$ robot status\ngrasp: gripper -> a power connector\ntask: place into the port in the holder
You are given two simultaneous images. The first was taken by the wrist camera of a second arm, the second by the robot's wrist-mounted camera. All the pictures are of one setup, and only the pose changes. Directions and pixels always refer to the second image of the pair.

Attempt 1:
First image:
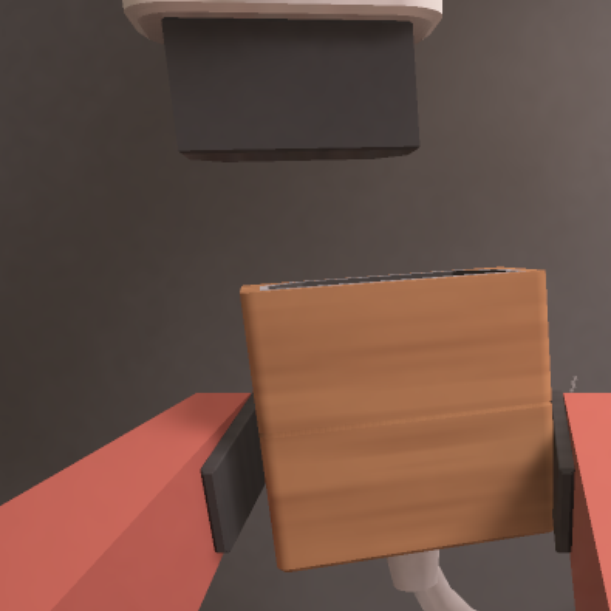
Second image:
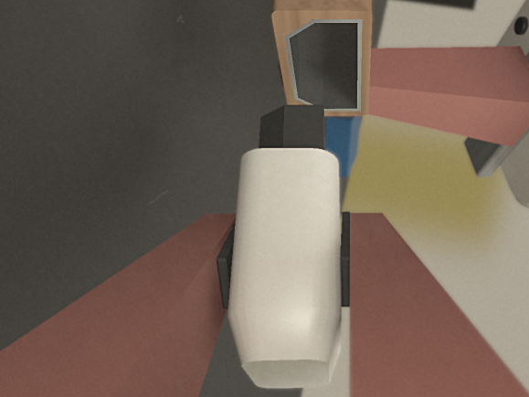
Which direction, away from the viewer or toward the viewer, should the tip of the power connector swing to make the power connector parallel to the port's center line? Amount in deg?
1° toward
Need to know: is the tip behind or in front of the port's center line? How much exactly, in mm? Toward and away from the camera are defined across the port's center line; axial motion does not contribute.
6.6 mm behind
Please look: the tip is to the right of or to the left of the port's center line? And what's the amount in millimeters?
5.0 mm left
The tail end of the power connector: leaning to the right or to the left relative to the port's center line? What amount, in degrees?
1° right

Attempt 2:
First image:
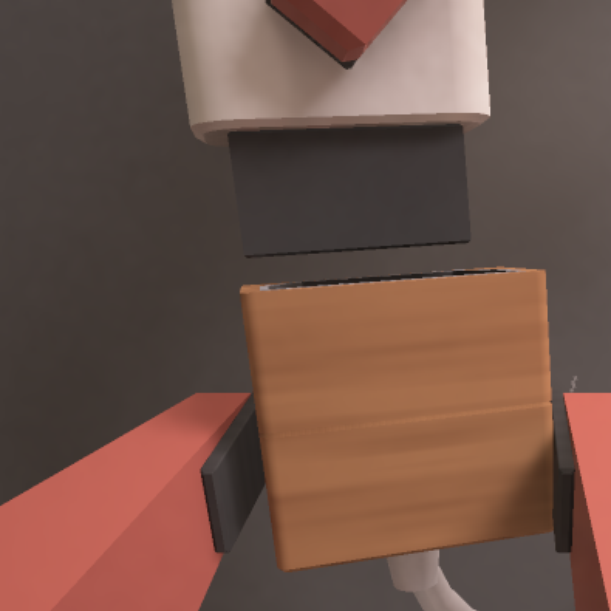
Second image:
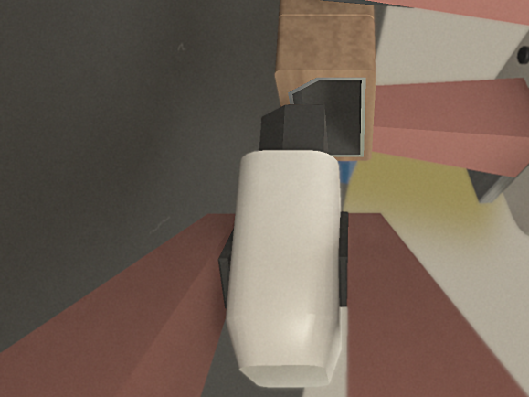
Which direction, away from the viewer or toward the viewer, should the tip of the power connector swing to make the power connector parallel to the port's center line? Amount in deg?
0°
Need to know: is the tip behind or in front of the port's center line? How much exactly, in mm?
2.5 mm behind
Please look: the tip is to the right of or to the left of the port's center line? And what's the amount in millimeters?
5.5 mm left
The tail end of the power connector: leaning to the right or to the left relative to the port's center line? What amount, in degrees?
0°

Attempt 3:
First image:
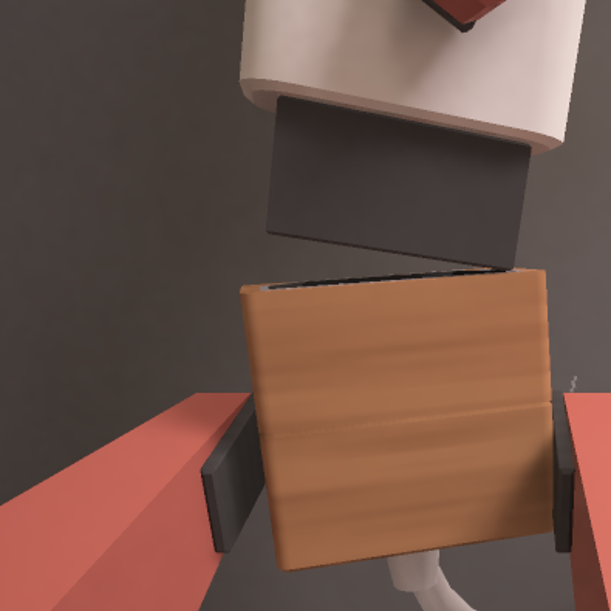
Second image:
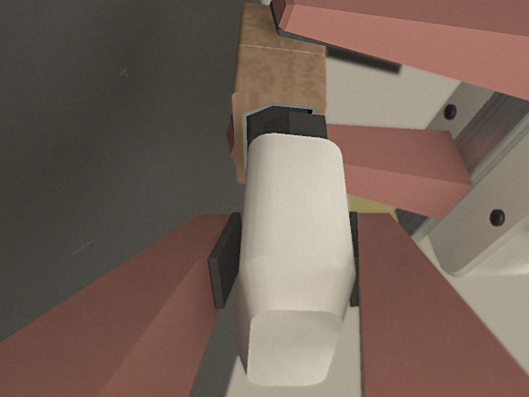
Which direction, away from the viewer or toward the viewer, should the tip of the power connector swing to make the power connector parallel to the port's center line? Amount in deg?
12° toward
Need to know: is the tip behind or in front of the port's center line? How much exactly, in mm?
0.2 mm behind
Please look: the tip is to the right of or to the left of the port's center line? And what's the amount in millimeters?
2.4 mm right
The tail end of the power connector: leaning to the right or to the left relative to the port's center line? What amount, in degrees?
1° right

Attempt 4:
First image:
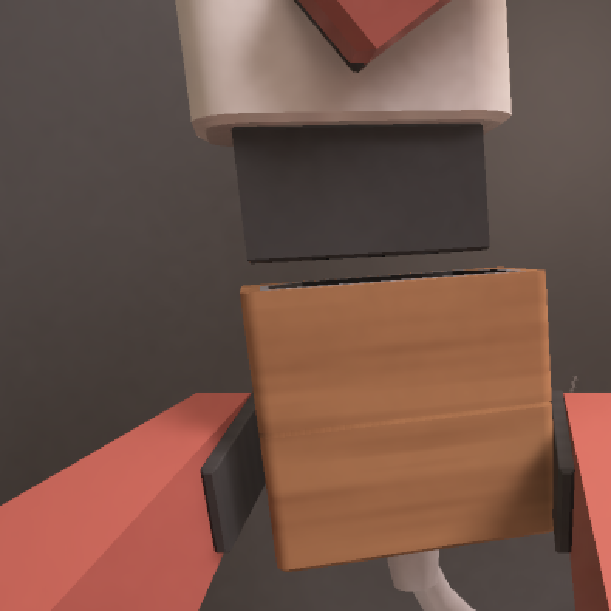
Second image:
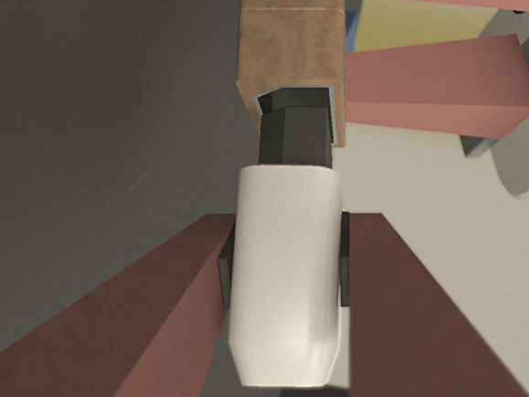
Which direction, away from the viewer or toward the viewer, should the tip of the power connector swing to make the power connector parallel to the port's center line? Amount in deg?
0°
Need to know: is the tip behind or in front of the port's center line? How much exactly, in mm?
1.8 mm behind
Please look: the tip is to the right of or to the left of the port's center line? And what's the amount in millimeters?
0.3 mm right
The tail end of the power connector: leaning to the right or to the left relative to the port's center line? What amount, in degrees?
1° left

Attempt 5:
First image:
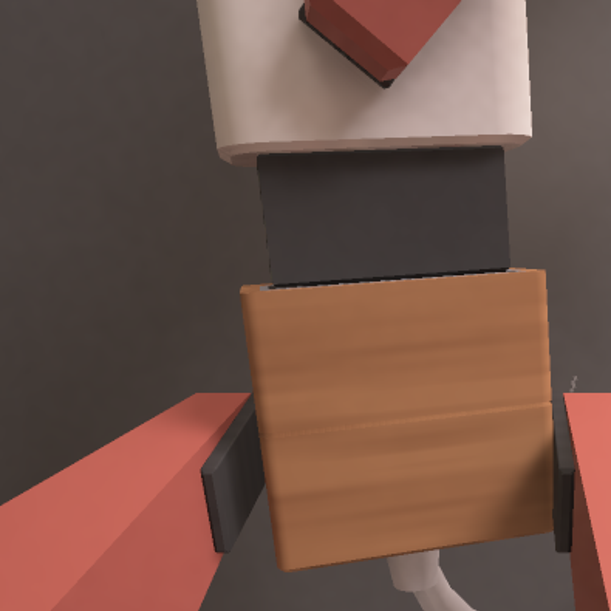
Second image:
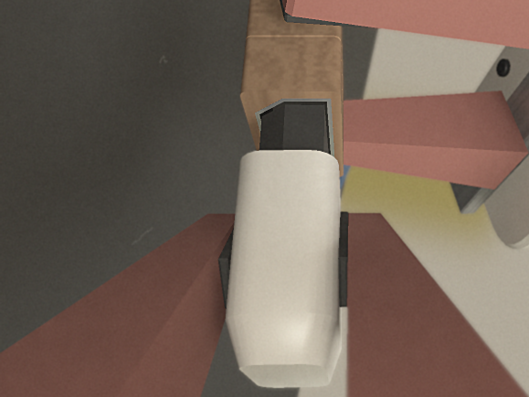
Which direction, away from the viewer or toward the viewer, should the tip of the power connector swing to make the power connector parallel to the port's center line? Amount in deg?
0°
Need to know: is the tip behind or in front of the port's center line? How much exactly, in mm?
0.0 mm
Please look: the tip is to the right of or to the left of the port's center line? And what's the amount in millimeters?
0.0 mm
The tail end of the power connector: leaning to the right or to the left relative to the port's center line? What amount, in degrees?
0°
